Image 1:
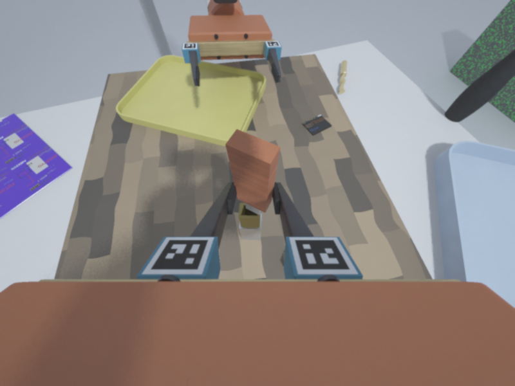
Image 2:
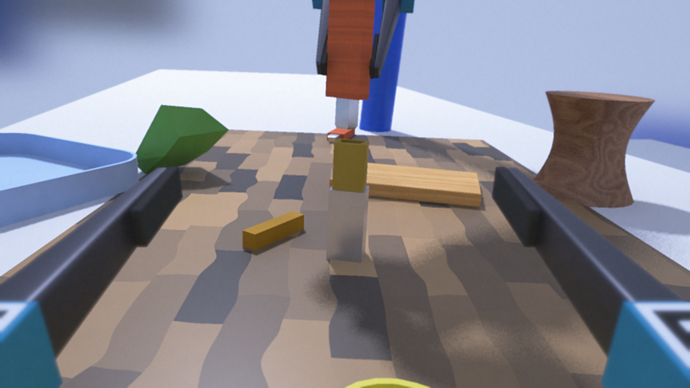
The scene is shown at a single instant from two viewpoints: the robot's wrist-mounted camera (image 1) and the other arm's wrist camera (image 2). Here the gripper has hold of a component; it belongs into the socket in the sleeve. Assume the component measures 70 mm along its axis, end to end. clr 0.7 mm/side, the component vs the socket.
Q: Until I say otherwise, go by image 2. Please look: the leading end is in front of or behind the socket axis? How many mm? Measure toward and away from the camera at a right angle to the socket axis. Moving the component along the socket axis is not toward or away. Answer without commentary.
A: Behind, 1.6 mm

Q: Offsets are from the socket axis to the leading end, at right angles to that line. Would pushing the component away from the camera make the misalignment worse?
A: Yes

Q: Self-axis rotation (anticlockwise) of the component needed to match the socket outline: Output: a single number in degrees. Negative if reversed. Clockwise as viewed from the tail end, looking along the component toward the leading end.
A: 26

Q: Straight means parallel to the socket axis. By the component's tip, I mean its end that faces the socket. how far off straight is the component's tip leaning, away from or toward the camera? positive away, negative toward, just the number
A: -2°
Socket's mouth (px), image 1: (249,210)
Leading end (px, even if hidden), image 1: (254,208)
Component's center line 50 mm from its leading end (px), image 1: (253,172)
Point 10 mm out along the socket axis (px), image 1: (249,204)
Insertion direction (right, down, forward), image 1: [0.00, 0.45, 0.89]
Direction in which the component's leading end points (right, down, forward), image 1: [0.00, 0.42, 0.91]
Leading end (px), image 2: (345,128)
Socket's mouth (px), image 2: (351,141)
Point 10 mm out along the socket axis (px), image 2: (352,121)
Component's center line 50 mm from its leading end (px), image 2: (350,22)
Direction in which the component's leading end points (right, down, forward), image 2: [-0.05, 0.96, 0.26]
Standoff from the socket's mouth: 6.0 mm
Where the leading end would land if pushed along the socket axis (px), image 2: (344,140)
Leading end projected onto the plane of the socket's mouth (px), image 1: (254,211)

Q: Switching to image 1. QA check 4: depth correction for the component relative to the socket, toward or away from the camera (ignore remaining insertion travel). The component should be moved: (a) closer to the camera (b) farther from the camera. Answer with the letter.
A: b

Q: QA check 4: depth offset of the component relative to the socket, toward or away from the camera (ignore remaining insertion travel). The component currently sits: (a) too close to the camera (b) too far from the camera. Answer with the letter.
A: a
